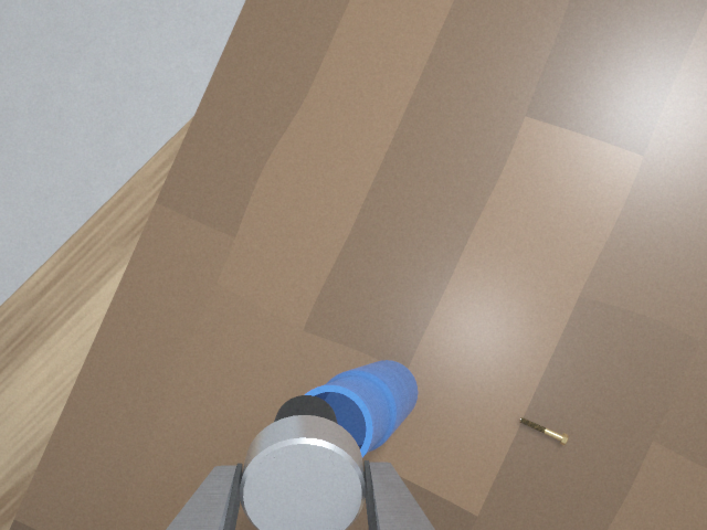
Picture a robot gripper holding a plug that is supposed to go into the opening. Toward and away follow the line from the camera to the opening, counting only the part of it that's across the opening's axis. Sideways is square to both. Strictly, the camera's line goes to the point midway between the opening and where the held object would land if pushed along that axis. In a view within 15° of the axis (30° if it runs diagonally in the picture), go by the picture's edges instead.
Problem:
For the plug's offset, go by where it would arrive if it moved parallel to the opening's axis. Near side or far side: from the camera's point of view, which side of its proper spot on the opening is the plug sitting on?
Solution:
Far side
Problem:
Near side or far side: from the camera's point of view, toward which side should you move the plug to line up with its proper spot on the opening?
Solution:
Near side
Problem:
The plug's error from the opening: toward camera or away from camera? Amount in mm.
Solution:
Away from camera, 2.6 mm.
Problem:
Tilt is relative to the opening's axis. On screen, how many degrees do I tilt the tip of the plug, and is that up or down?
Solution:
26°, down
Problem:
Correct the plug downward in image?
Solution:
Yes
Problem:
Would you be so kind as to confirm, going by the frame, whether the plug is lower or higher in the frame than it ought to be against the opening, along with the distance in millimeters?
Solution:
Higher, 5.3 mm
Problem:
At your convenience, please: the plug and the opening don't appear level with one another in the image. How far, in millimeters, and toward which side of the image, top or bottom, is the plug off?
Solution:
Toward the top, 5.3 mm
